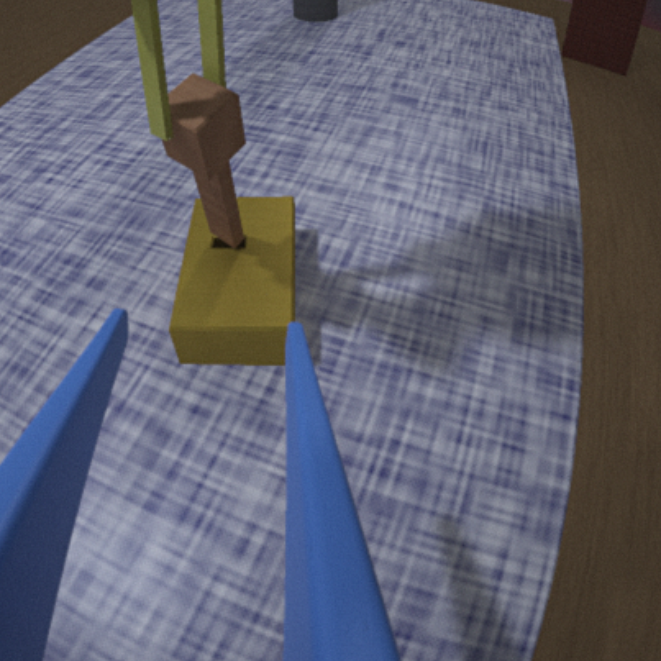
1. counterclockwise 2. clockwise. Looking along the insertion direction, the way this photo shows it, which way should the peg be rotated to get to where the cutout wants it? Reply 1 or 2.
1

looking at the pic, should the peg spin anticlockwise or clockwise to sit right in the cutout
anticlockwise

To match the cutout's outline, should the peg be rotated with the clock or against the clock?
against

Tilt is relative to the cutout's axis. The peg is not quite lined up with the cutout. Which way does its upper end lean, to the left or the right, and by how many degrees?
To the left, 3°

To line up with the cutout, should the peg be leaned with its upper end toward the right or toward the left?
Its upper end should be leaned toward the right.

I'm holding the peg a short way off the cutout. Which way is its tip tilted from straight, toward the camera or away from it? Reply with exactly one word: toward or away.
away
